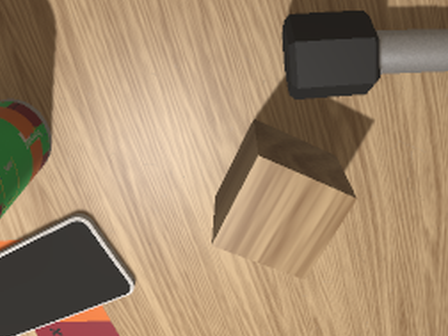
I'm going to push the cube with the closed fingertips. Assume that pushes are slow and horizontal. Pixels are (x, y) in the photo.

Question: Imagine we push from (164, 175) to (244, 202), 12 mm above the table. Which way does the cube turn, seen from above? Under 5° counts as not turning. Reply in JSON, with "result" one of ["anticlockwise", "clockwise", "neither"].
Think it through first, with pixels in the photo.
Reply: In the photo, it goes mostly right.
The center of mass is at (279, 197). Projected to the push's height, it's at (276, 184).
The push's line passes below the center of mass.
Pushing right, below the center of mass, turns it counterclockwise.
Answer: {"result": "anticlockwise"}
